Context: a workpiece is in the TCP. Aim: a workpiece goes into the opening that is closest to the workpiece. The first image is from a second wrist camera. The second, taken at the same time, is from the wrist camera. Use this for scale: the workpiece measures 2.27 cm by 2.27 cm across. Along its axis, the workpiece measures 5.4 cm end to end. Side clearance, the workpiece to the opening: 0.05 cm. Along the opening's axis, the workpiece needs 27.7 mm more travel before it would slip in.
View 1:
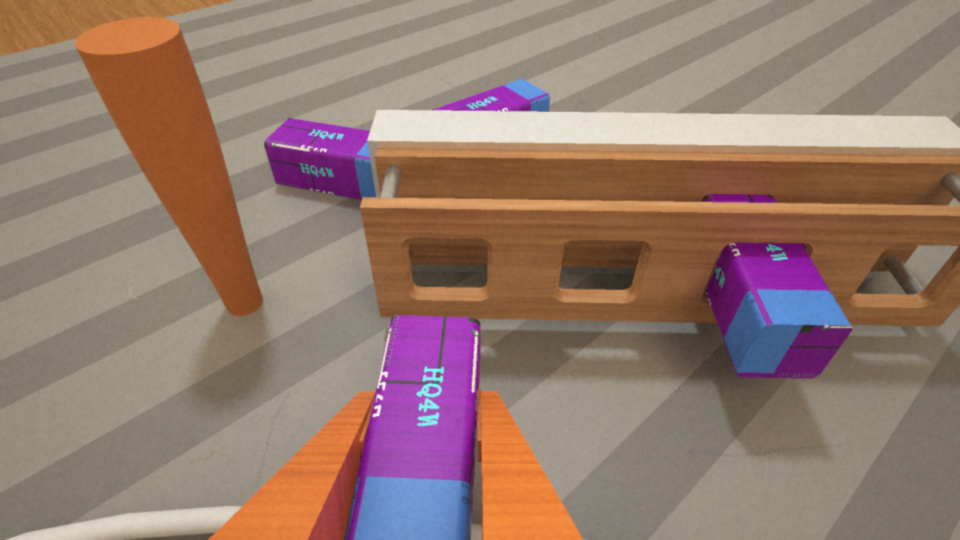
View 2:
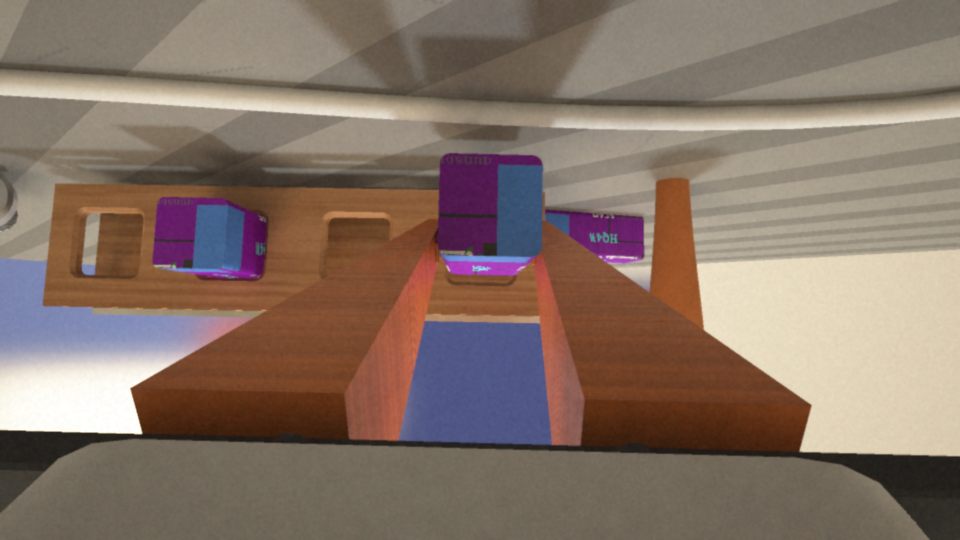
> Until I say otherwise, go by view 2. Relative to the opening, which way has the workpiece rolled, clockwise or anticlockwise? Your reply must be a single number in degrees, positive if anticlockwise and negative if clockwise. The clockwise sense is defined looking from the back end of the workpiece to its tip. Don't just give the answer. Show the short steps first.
Across its tip, its midline runs from (448, 237) to (520, 239)
Matched to the opening, that would run from (448, 237) to (520, 239)
So it's rolled about 0°
=> 0
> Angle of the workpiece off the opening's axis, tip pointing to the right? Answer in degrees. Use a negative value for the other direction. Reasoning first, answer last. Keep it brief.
Tip at (484, 238)
50 mm back along its center line: (490, 207)
If it were straight, that would be at (484, 206)
The difference has a component of 5.6 px to the right
At about 4.45 px/mm, that's 5.6 / 4.45 = 1.3 mm
Its back end leans asin(1.3 / 50) = 1° that way, so its tip points to the left
=> -1
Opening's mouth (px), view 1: (448, 270)
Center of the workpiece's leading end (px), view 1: (437, 344)
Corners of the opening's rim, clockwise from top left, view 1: (405, 240), (487, 242), (487, 298), (411, 297)
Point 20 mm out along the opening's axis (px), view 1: (443, 322)
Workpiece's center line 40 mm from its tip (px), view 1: (418, 495)
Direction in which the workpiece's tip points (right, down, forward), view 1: [0.04, -0.68, 0.73]
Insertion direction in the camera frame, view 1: [0.02, -0.69, 0.72]
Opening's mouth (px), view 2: (481, 249)
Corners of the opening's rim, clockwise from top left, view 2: (449, 217), (514, 218), (513, 282), (448, 281)
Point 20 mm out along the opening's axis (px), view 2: (481, 242)
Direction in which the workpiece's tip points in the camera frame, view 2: [-0.02, 0.10, 0.99]
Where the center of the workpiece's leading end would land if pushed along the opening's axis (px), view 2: (484, 249)
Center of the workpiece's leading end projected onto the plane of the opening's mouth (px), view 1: (444, 270)
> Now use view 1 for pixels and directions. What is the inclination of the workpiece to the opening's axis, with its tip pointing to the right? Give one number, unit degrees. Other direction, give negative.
1
